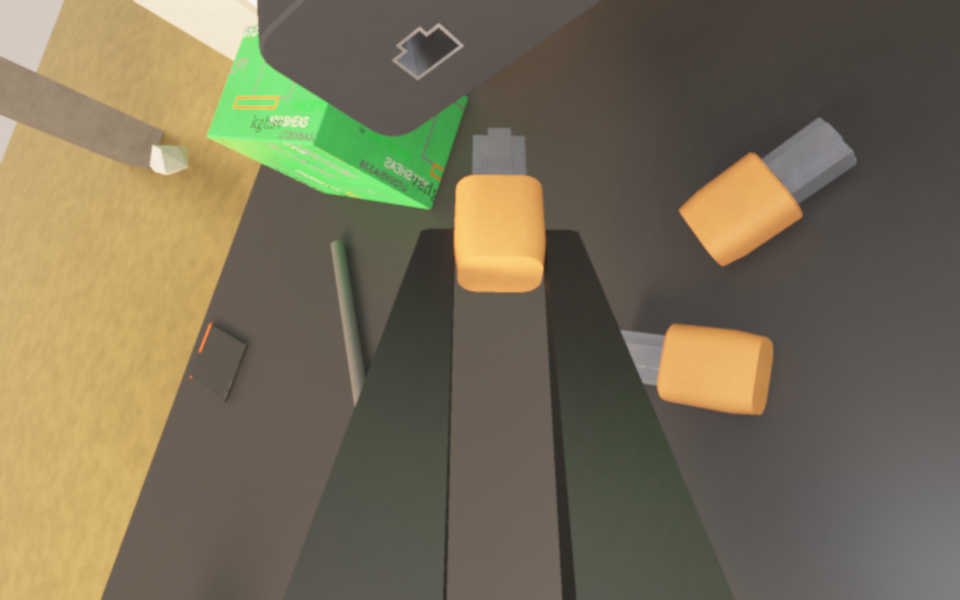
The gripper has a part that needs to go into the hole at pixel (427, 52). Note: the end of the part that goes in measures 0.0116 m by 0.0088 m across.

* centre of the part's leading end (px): (498,145)
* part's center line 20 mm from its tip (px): (499,212)
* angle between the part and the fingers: 0°
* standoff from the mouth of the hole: 13 mm
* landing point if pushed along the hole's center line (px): (487,102)

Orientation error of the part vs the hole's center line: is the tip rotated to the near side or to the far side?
far side

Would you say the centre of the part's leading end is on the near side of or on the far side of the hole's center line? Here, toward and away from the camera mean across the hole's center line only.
far side

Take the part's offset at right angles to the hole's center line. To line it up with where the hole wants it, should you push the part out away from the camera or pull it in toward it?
Pull in

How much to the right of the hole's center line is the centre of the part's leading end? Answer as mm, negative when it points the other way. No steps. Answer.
11

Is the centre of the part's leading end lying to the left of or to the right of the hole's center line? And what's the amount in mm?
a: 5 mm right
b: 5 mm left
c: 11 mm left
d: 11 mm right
d

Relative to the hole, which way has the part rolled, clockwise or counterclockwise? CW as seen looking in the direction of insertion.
clockwise

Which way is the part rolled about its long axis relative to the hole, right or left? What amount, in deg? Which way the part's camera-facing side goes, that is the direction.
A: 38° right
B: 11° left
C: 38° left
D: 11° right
A
